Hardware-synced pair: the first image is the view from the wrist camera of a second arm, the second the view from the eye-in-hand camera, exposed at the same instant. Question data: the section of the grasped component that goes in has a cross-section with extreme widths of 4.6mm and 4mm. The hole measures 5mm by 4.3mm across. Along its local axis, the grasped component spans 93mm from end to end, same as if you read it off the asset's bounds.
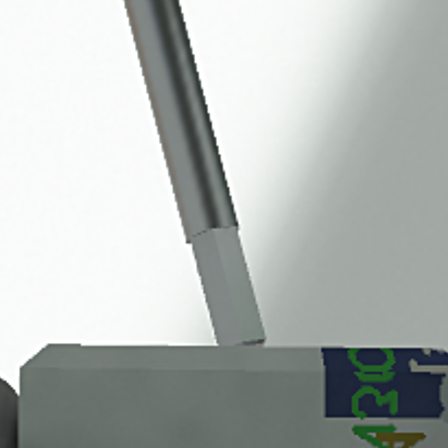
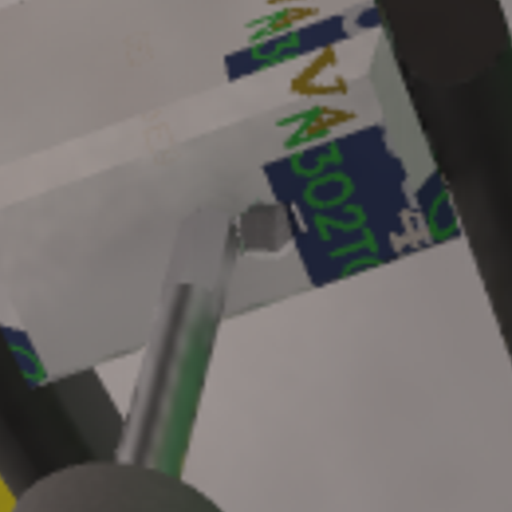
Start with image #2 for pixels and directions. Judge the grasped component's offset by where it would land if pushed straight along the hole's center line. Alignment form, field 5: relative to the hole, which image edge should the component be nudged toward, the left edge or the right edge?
Right edge
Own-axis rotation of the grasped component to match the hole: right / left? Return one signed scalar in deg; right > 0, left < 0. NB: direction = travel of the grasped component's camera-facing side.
-4
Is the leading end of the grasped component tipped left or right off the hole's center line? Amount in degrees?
15° right
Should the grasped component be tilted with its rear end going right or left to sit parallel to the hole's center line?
Right
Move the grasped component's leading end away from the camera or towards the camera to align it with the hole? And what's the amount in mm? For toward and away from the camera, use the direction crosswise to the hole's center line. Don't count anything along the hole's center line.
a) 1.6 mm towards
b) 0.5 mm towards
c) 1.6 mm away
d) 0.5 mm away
c
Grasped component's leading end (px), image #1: (242, 350)
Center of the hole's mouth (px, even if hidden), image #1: (293, 355)
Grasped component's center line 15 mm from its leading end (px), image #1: (197, 178)
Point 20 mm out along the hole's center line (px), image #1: (294, 111)
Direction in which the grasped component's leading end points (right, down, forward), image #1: [0.24, 0.97, -0.09]
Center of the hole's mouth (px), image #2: (269, 229)
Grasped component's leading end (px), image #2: (210, 229)
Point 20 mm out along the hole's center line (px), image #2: (306, 394)
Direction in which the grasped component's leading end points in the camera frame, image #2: [0.22, -0.59, 0.77]
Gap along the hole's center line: 0.6 mm
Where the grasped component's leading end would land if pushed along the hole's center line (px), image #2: (209, 224)
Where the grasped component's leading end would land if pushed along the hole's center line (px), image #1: (242, 357)
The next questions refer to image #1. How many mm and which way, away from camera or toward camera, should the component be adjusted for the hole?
1.8 mm toward the camera.
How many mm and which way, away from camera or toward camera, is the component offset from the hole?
1.8 mm away from the camera.
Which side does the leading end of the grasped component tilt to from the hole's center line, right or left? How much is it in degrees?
15° right
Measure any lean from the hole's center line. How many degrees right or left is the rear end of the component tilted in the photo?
15° left.
